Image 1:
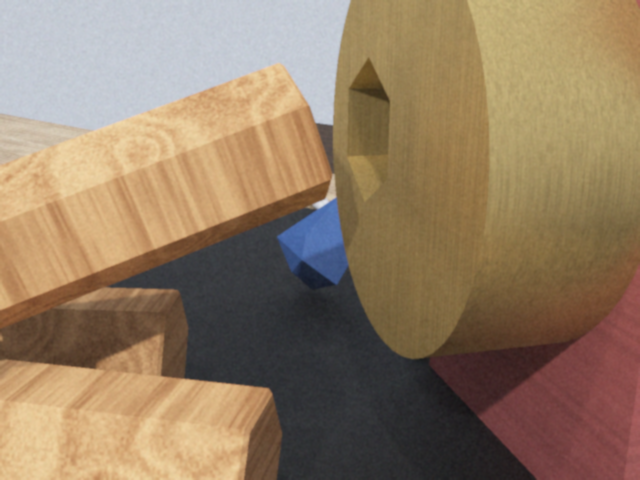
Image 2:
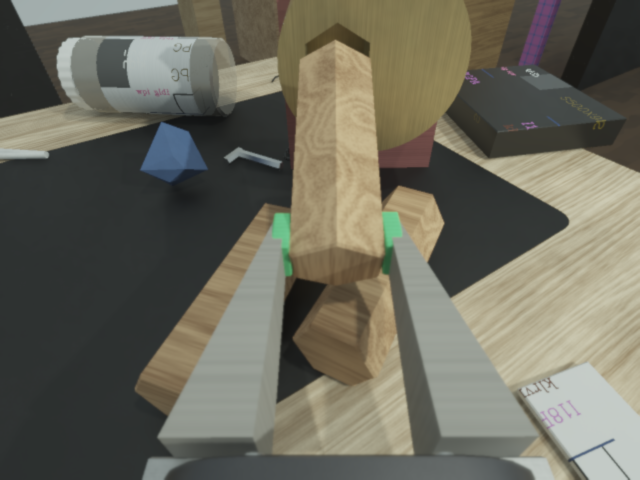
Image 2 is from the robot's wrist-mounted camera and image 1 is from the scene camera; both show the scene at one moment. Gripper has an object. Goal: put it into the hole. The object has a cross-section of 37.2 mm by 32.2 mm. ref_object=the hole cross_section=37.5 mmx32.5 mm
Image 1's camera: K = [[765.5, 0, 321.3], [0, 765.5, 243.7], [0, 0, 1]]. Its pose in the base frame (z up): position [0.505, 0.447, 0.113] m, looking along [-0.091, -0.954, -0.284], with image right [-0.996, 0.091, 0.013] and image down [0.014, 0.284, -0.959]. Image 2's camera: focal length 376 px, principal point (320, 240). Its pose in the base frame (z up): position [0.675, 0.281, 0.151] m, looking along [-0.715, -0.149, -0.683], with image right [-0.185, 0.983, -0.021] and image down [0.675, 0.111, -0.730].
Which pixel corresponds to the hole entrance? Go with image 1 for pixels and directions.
(366, 131)
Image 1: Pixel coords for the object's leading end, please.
(306, 132)
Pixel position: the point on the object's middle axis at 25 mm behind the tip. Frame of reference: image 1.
(214, 167)
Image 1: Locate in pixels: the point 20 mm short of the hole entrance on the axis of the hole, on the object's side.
(291, 133)
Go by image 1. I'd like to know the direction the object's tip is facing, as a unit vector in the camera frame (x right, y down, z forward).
[0.92, -0.37, 0.14]
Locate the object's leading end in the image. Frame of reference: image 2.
(334, 74)
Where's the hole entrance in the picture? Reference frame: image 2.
(337, 63)
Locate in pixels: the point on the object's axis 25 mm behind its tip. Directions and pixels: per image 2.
(335, 112)
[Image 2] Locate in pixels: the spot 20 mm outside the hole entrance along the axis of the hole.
(338, 78)
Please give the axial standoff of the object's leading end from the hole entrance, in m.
0.016 m
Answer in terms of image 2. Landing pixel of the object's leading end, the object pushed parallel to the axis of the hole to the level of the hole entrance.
(334, 63)
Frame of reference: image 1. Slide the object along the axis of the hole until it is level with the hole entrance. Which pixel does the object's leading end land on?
(364, 130)
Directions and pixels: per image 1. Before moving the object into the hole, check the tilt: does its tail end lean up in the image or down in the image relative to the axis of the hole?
Down
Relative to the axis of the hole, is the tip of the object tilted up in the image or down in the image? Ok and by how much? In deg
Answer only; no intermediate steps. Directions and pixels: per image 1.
Up, 19 deg
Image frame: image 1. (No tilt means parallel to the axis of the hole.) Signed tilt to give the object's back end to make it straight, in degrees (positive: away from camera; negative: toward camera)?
-4°
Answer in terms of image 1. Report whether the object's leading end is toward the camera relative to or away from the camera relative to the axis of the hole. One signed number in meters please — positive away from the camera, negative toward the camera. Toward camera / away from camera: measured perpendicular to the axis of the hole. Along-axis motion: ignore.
+0.002
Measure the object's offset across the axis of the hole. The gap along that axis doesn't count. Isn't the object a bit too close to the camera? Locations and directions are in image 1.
No
